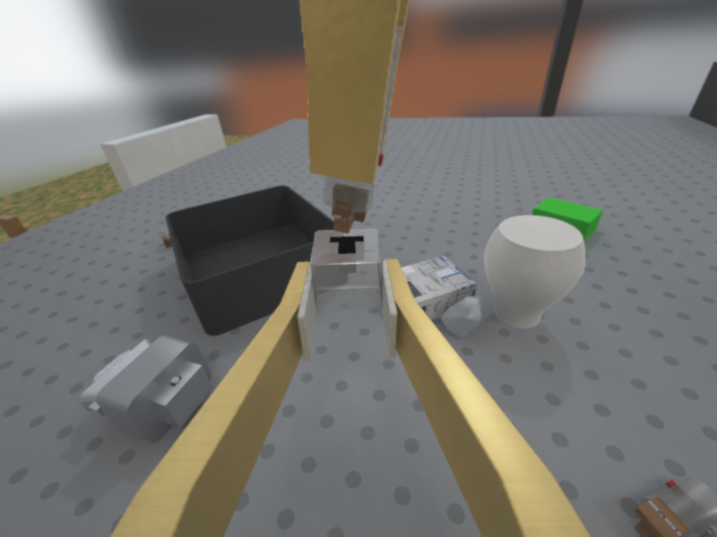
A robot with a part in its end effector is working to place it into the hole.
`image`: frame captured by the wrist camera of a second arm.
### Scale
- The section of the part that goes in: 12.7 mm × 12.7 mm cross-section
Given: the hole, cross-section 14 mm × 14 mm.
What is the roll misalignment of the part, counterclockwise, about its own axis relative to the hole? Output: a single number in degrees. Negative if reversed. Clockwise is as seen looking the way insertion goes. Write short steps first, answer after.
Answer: Across its tip, its midline runs from [330, 219] to [361, 226]
Matched to the hole, that would run from [329, 222] to [361, 224]
So it's rolled about 15° clockwise
=> -15

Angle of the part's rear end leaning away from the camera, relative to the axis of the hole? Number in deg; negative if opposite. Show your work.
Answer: If it were straight, the part would be seen about 64° from end-on
It's seen about 55° from end-on
Its rear end leans 64 - 55 = 9° toward the camera, so its tip points away from the camera
=> -9

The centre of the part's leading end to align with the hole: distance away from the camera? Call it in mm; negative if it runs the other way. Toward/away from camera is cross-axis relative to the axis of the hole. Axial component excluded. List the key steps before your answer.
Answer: Tip at [345, 223], hole at [346, 244]
Gap along the axis ≈ 10.4 mm
Pushed straight in, it lands at [346, 247]
Its miss has a component of 2.5 px toward the camera
Scale that way ≈ 1.28 px/mm
Offset = 2.5 / 1.28 = 2.0 mm
=> 2.0

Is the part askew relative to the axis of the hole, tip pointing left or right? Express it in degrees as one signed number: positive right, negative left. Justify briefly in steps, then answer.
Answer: Tip at [345, 223]
10 mm back along its center line: [347, 199]
If it were straight, that would be at [344, 197]
The difference has a component of 3.0 px right
At about 2.82 px/mm, that's 3.0 / 2.82 = 1.1 mm
Its rear end leans asin(1.1 / 10) = 6° that way, so its tip points left
=> -6
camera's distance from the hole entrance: 13.0 cm
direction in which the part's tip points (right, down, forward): [-0.09, 0.72, 0.68]
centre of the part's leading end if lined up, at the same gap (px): [345, 220]
